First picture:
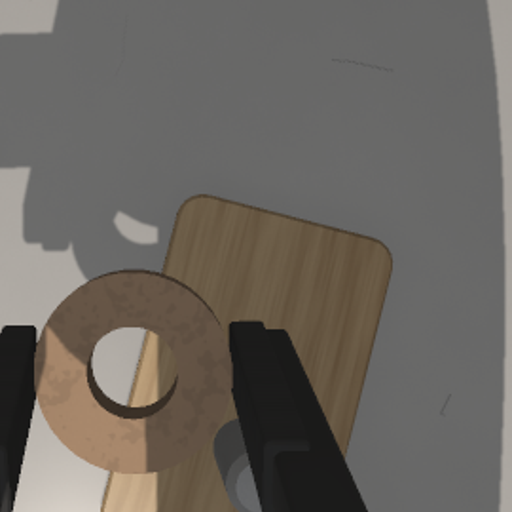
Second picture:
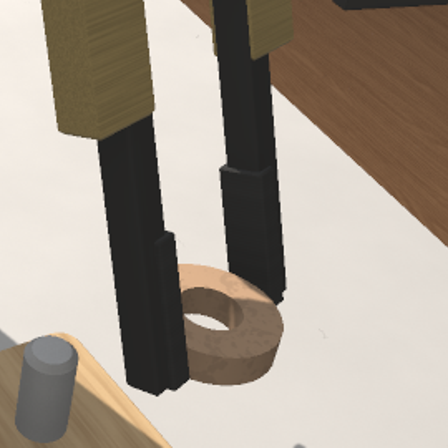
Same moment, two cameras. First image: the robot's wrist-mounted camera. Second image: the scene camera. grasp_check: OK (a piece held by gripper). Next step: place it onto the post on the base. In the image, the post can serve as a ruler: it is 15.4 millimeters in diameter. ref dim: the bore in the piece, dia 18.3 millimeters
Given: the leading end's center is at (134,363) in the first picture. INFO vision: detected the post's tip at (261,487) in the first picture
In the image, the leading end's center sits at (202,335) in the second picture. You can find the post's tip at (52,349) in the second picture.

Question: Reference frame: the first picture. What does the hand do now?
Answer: Tilt the piece's rear end 4° to the right, pivoting on its leading end. Move the piece 17.8 mm to the right and 36.7 mm further from the camera. Then push it straight on.
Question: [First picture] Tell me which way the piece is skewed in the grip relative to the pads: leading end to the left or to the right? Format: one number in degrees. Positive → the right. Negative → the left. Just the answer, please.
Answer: 4
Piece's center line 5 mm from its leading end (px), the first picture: (133,368)
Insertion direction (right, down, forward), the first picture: [0.02, 0.03, 1.00]
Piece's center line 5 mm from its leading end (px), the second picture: (206,321)
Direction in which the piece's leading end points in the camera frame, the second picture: [-0.15, 0.90, 0.42]
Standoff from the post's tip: 9.6 mm
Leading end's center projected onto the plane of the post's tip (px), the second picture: (196,361)
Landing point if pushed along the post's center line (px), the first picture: (134,354)
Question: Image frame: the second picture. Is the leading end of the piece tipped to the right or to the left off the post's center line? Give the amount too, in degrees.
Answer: 2° left
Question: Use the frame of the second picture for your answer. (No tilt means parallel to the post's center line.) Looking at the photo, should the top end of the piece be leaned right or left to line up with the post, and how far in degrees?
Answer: Left, 2°
